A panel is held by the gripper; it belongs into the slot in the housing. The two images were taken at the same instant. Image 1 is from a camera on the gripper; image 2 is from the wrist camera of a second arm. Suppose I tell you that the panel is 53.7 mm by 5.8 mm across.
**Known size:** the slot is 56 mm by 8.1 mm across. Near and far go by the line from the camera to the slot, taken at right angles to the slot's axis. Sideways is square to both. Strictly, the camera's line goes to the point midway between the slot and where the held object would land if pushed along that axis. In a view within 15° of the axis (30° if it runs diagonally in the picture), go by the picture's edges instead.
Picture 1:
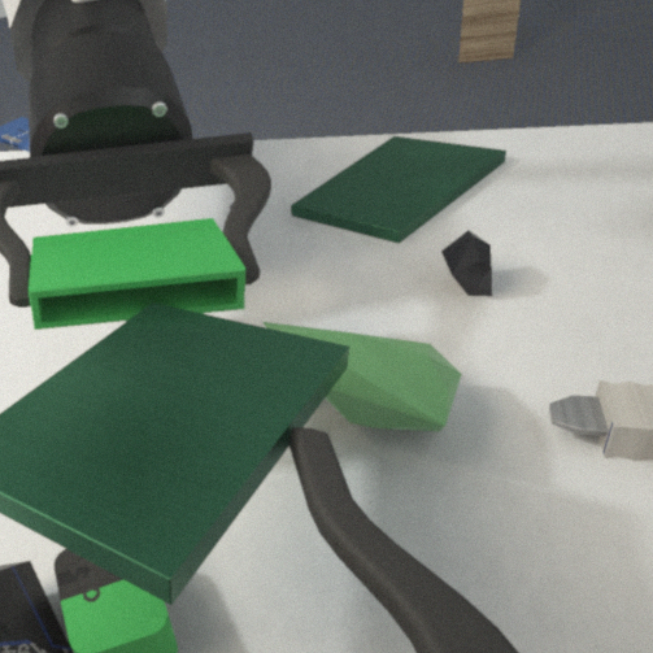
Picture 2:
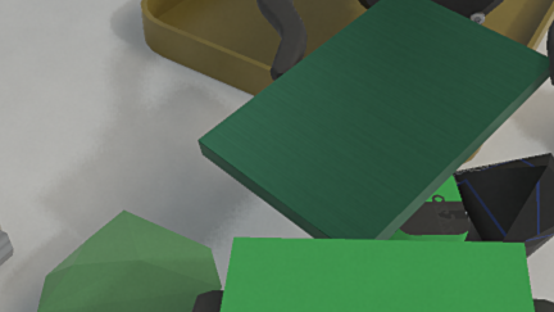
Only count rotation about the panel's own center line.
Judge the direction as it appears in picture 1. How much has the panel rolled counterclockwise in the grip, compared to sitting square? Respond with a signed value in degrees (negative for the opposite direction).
4
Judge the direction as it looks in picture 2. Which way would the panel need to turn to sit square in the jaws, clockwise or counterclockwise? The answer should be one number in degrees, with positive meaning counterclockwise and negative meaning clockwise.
4
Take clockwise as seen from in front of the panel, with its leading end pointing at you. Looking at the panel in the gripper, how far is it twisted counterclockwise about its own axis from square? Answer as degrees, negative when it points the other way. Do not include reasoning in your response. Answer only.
-4
